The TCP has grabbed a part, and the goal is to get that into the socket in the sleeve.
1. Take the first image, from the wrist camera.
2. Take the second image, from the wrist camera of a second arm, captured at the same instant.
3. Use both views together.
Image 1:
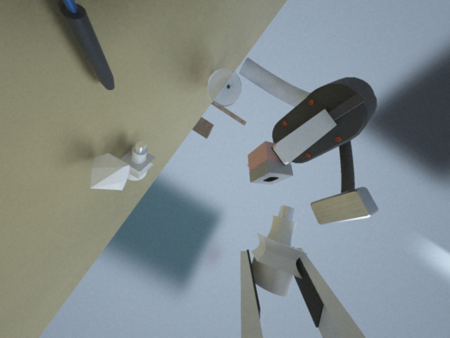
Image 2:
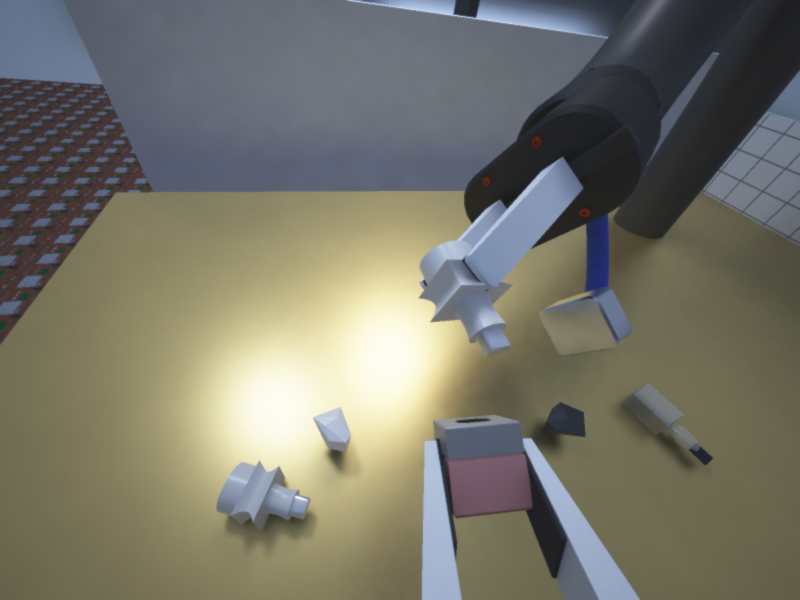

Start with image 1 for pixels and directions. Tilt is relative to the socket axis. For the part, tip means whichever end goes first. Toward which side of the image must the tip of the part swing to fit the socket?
Left
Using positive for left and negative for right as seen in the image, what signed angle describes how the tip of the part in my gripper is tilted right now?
-22.9°
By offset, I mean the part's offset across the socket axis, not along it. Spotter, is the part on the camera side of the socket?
Yes
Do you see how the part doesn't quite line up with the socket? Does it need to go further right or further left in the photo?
It needs to go further left.
